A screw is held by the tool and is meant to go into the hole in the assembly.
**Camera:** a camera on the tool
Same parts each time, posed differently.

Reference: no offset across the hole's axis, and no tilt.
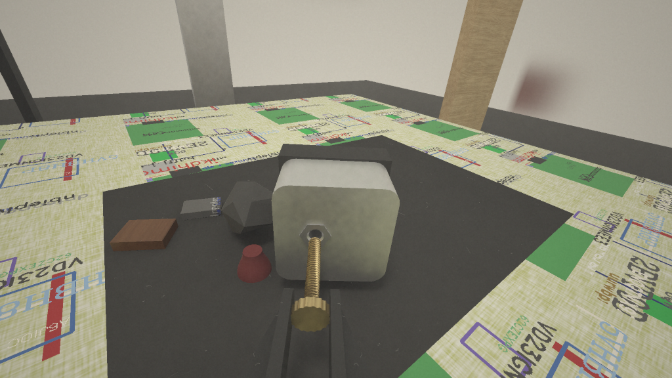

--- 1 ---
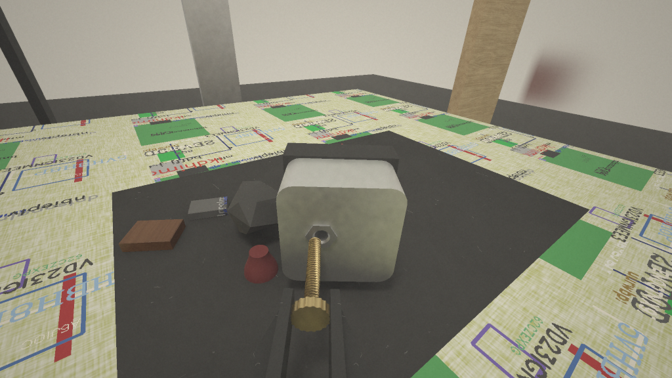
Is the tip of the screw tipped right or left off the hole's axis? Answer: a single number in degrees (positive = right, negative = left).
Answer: -1
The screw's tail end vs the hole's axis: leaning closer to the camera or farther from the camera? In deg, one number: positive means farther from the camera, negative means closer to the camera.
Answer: -1
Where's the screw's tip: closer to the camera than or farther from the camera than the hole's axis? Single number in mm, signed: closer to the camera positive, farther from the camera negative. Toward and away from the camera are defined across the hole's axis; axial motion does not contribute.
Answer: -1.8
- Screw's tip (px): x=315, y=241
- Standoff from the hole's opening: 2.8 mm

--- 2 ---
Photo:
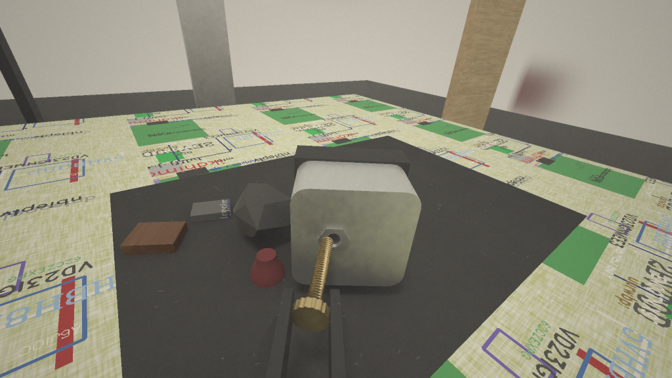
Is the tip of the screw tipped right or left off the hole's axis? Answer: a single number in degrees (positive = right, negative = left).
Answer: 9
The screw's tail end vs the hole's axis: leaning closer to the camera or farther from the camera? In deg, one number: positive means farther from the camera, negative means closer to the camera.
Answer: 1
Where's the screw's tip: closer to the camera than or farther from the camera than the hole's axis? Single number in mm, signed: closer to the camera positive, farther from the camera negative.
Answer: 0.2
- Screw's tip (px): x=327, y=241
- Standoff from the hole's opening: 0.7 mm

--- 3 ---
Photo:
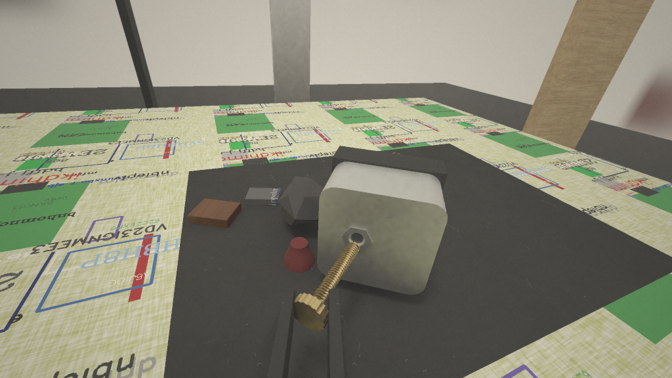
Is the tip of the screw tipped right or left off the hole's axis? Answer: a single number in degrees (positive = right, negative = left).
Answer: 14
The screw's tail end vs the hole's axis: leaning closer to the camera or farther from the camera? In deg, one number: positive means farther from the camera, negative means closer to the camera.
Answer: 3
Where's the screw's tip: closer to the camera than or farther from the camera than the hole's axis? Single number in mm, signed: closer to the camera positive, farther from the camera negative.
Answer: 4.4
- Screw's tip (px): x=354, y=246
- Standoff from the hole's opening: 12.0 mm

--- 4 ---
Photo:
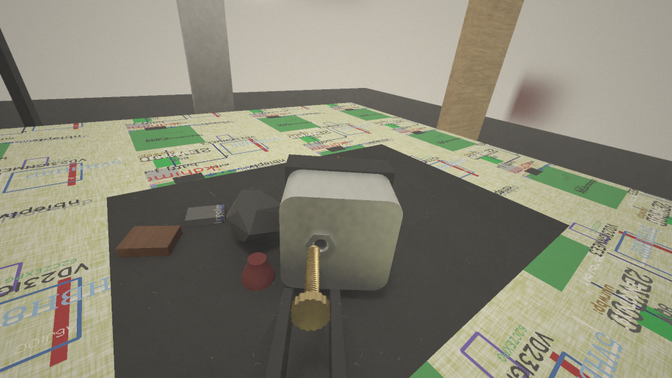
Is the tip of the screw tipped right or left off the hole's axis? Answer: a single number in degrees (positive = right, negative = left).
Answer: 0
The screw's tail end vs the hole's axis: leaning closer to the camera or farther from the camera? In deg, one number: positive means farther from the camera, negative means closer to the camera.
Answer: -9
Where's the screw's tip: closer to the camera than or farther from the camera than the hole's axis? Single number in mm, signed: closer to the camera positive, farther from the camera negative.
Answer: 1.5
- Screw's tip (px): x=313, y=250
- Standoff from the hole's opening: 6.6 mm

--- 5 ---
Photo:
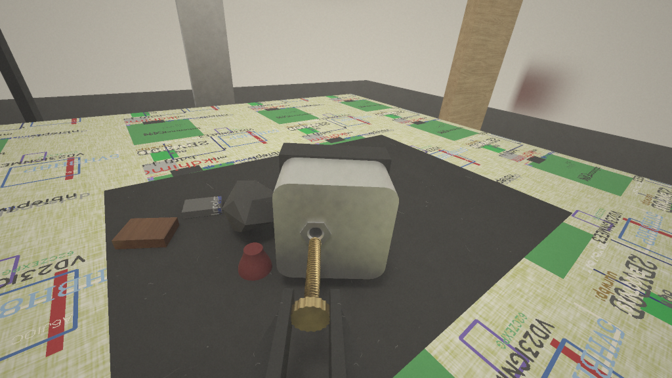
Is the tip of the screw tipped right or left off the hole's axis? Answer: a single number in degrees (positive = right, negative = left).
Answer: 0
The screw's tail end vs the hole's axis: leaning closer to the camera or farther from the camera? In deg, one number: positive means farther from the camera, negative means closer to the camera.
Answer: 0
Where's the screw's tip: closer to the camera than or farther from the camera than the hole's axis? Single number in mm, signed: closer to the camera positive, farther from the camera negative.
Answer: 0.0
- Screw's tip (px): x=315, y=241
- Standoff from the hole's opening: 7.7 mm

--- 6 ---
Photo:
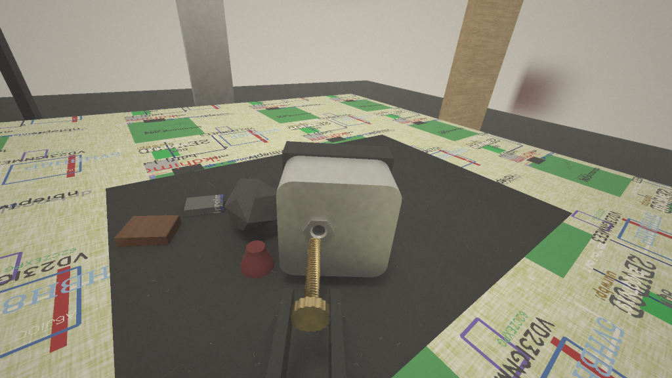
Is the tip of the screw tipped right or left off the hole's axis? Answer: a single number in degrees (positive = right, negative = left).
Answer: 0
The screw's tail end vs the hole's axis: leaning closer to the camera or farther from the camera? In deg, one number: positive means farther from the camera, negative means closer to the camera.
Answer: 0
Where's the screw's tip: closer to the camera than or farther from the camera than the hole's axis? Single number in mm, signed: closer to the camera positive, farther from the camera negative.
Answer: -0.7
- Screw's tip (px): x=315, y=241
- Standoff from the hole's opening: 9.2 mm

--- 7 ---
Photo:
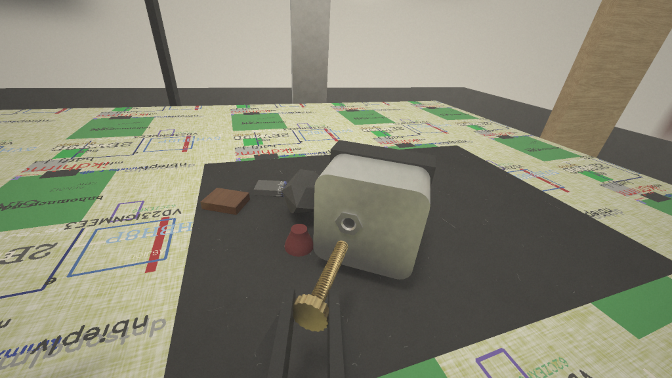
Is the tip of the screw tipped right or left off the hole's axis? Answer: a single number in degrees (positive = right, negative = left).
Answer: 1
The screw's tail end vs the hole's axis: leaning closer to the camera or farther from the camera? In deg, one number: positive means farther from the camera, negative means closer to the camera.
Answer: -1
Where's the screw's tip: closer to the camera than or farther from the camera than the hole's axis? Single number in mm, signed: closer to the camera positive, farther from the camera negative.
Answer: 4.6
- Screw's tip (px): x=342, y=245
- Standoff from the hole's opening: 27.9 mm
